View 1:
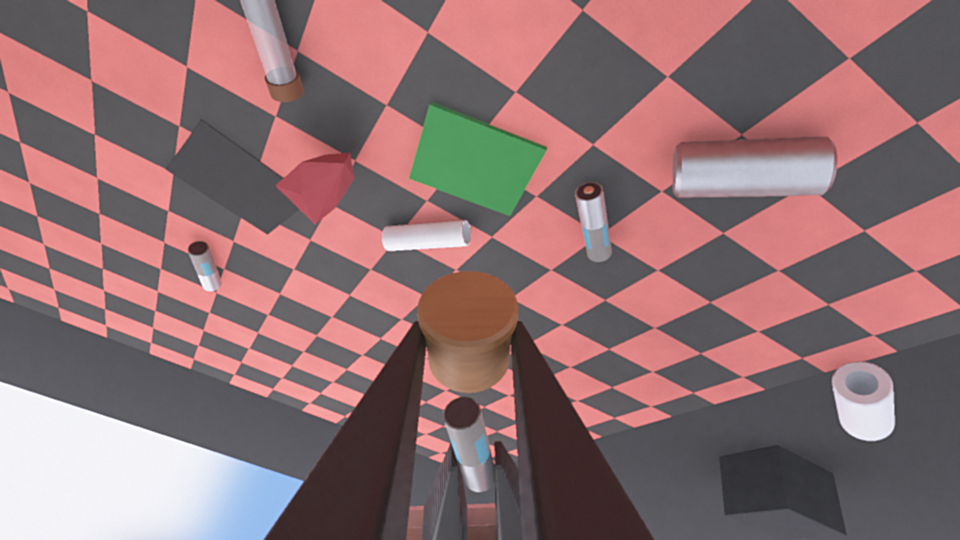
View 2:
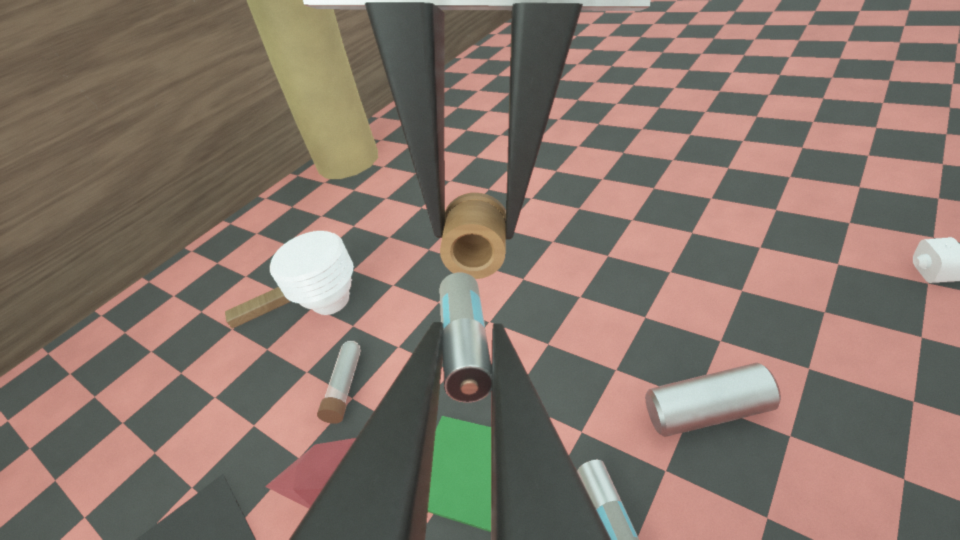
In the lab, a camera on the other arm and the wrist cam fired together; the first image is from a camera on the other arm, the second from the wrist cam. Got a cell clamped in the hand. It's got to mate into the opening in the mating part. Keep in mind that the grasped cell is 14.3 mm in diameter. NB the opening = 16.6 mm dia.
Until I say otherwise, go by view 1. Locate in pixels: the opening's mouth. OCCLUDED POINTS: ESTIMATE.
(469, 357)

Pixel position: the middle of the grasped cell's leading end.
(461, 412)

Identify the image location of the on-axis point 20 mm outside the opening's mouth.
(469, 389)

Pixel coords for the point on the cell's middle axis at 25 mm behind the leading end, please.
(471, 446)

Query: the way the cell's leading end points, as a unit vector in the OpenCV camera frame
[-0.14, -0.74, -0.66]

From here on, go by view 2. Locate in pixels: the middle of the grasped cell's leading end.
(459, 288)

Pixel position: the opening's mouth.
(472, 252)

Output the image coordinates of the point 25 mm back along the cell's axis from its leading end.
(463, 330)

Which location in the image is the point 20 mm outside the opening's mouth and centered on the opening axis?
(469, 280)

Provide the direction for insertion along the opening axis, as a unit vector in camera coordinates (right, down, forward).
[0.05, -0.56, 0.82]

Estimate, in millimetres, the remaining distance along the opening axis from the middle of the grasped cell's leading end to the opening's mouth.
29.9 mm

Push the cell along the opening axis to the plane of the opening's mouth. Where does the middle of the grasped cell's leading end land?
(464, 245)

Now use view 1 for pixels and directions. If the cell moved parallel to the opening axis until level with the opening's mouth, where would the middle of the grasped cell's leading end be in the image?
(459, 365)

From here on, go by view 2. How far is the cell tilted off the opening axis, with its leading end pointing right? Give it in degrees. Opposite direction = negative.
-8

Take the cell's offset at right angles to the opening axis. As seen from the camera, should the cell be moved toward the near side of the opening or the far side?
far

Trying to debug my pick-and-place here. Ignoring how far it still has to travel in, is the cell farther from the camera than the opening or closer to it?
Closer

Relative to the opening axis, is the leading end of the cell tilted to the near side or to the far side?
Far side

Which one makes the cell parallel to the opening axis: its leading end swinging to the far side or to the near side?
Near side
